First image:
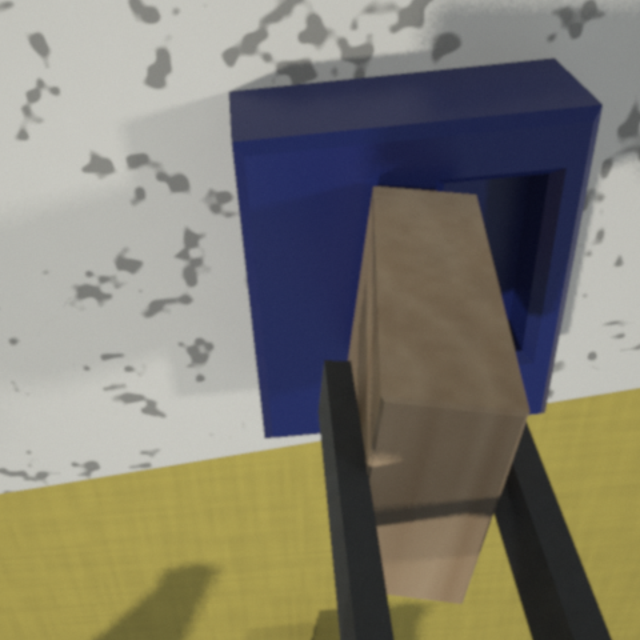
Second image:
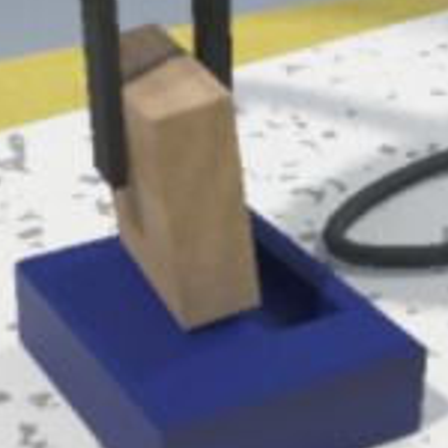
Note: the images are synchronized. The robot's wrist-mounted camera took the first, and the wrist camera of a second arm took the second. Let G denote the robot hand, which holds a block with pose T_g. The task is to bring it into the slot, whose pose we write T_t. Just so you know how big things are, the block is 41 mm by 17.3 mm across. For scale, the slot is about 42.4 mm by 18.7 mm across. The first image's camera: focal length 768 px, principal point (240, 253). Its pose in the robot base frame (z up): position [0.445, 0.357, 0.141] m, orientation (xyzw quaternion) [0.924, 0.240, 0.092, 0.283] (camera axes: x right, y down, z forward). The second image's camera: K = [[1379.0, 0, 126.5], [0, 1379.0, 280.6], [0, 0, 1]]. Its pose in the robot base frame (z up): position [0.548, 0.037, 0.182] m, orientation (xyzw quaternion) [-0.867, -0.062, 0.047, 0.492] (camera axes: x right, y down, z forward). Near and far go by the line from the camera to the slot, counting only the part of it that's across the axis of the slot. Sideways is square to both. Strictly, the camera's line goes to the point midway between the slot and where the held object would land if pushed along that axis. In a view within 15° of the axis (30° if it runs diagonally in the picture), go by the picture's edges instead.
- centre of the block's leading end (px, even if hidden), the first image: (406, 283)
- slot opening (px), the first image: (489, 279)
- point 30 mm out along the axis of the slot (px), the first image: (545, 391)
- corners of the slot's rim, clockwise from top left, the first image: (446, 189), (553, 178), (525, 357), (434, 365)
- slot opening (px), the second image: (259, 272)
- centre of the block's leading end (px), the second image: (186, 271)
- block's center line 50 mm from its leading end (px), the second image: (153, 69)
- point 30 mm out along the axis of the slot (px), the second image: (263, 151)
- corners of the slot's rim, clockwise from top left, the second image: (178, 241), (246, 223), (347, 305), (272, 327)
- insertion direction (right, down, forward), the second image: [0.02, 0.86, 0.51]
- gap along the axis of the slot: 0.3 cm
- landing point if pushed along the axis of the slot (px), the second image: (186, 283)
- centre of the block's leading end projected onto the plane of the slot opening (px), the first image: (402, 274)
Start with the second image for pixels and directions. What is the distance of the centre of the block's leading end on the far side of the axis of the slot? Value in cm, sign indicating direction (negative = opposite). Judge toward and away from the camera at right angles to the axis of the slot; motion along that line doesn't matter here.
-0.5
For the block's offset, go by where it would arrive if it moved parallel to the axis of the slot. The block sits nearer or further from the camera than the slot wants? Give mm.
Nearer, 5 mm.
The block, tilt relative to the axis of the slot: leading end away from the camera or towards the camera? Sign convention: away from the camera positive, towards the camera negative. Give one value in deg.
5
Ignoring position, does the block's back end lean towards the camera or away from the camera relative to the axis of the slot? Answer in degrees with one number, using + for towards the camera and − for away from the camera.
5
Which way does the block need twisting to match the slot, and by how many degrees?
Counterclockwise, 7°
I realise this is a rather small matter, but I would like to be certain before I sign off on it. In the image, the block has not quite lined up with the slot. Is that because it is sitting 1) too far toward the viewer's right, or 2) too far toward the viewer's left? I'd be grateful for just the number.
2
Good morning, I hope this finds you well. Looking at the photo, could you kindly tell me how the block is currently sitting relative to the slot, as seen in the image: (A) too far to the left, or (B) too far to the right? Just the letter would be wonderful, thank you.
A
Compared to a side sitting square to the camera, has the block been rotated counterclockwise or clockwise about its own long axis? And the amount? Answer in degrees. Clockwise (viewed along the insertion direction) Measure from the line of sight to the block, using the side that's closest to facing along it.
counterclockwise, 17°
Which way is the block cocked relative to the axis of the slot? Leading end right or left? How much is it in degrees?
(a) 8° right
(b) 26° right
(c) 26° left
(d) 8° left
a
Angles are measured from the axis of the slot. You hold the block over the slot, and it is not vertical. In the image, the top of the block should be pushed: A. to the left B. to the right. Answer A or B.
B
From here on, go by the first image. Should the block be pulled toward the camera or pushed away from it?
pushed
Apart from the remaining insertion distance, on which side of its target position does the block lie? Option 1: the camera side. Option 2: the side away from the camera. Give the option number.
1
